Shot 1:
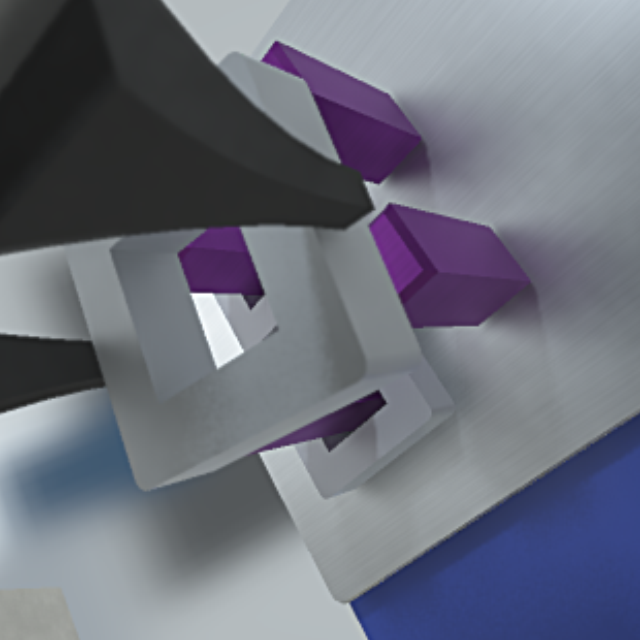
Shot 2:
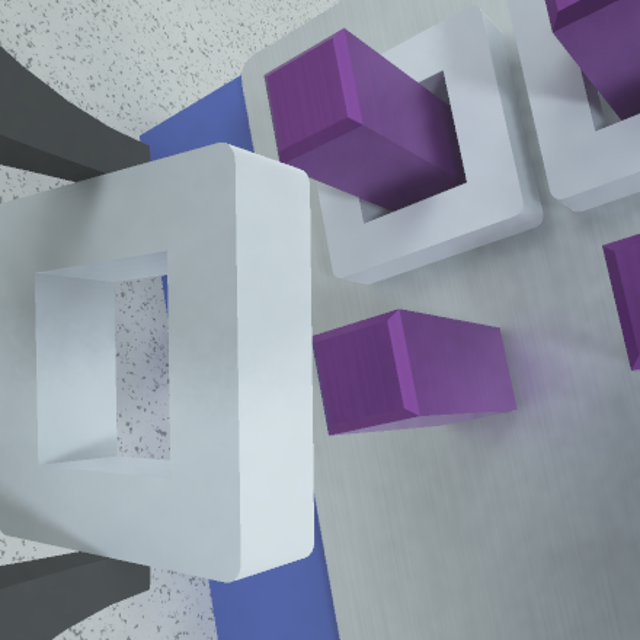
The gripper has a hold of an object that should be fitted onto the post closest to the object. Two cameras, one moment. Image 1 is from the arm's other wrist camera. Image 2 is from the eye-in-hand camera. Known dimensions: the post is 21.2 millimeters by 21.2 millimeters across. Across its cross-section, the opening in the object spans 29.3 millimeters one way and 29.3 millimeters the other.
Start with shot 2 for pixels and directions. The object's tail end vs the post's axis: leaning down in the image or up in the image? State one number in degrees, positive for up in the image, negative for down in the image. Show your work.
Leading end at (176,367)
10 mm back along its center line: (125,367)
If it were straight, that would be at (127,365)
The difference has a component of 1.6 px down in the image
At about 6.86 px/mm, that's 1.6 / 6.86 = 0.2 mm
Its tail end leans asin(0.2 / 10) = 1° that way, so its leading end points up in the image
Answer: -1
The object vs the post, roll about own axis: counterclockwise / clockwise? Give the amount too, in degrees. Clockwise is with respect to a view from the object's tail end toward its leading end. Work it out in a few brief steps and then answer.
Across its leading end, its midline runs from (173,197) to (178,536)
Matched to the post, that would run from (149,206) to (204,537)
So it's rolled about 12° clockwise
Answer: Clockwise, 12°
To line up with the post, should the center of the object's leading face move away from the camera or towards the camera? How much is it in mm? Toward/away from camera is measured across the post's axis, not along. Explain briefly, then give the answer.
Shot 2: leading end at (176,367), post at (357,374)
Shot 1: leading end at (251,286), post at (378,265)
Let g be the gap along the axis, d the offset away from shot 2's camera, and s the offset downward in shot 2
s ≈ 0.0 mm
In shot 2 it looks 28.3 mm out along the axis: 0.51 g + 0.86 d = 28.3
In shot 1 it looks 22.1 mm out along the axis: 0.57 g - 0.42 d - 0.71 s = 22.1
Solving: g = 43.9 mm, d = 6.9 mm
Answer: Towards, 6.9 mm
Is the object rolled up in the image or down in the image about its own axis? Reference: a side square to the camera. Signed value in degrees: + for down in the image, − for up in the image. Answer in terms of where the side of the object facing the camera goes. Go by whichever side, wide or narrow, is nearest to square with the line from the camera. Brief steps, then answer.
Across its leading end, its midline runs from (173,197) to (178,536)
Square to the camera, that would run from (176,196) to (176,536)
So it's rolled about 1° up in the image
Answer: -1
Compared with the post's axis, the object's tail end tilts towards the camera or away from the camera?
Away
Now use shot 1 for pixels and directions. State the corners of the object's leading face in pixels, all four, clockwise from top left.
(124,230), (303,72), (428,364), (206,475)
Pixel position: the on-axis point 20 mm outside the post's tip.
(324,260)
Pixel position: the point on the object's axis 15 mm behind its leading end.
(186,285)
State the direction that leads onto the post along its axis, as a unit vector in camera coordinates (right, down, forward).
[0.59, 0.00, 0.81]
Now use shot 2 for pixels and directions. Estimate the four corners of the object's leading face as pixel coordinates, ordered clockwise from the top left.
(69,220), (310,165), (315,560), (75,518)
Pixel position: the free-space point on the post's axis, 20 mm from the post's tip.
(299,372)
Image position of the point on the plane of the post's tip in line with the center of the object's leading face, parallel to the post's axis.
(328,373)
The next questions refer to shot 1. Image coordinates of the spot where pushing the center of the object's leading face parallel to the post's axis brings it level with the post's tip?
(388,292)
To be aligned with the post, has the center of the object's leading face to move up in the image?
Yes
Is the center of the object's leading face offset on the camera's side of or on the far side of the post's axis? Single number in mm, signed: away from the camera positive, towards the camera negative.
-3.3
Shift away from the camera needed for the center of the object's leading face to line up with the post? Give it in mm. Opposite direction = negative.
3.3
